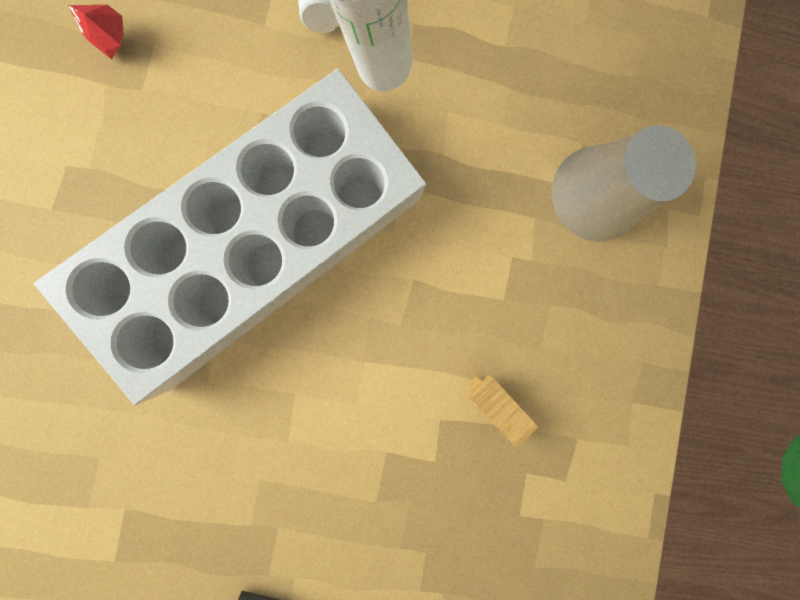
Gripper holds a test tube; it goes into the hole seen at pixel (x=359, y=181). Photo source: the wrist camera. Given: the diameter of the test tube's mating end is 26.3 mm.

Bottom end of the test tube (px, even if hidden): [384, 62]
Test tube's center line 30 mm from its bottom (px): [374, 21]
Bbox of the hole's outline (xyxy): [333, 156, 384, 207]
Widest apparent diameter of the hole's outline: 52 px
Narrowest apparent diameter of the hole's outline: 50 px
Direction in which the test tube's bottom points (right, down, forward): [0.08, -0.14, 0.99]
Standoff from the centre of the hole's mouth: 45 mm
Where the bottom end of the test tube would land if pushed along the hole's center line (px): [381, 114]
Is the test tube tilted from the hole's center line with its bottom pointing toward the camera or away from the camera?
Away
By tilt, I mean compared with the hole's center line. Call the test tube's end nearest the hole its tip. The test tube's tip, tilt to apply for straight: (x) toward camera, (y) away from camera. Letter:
x
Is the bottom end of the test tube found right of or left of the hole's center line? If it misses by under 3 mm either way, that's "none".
Right
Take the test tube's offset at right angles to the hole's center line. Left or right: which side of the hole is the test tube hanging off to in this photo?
right
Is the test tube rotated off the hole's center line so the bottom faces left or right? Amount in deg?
Right, 10°
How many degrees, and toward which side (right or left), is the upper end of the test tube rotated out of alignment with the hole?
10° to the left
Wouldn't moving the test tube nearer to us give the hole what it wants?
Yes
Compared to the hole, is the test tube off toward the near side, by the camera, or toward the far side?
Toward the far side, 41 mm.
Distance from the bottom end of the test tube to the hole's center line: 43 mm
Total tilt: 13°
